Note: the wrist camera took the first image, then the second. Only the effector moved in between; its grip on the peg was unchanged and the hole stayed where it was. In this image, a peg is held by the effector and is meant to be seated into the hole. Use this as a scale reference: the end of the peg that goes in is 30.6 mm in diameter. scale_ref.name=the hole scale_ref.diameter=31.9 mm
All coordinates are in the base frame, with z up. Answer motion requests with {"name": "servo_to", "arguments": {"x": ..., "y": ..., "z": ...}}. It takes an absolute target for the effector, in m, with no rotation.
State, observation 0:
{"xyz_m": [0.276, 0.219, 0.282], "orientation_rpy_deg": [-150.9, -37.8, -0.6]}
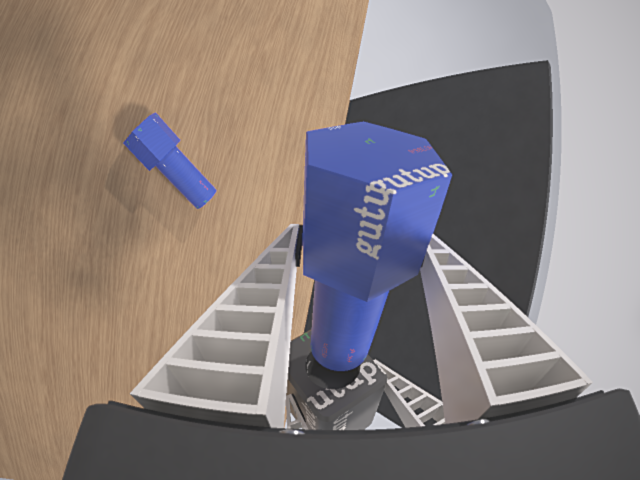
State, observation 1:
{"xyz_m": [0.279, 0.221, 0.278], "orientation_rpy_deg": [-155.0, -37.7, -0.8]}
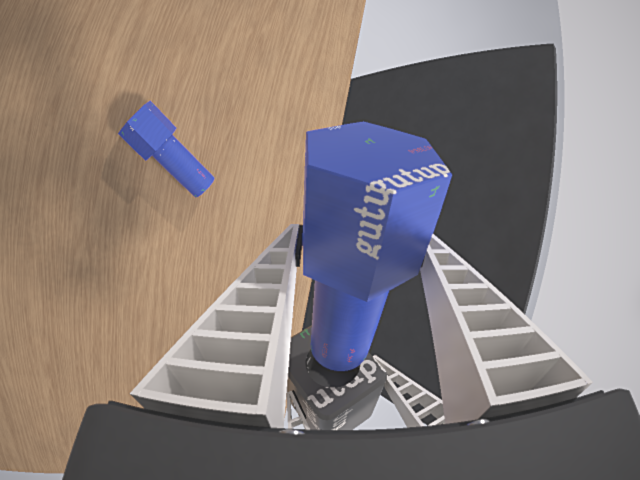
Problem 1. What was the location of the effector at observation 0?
[0.276, 0.219, 0.282]
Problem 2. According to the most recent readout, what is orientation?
[-155.0, -37.7, -0.8]
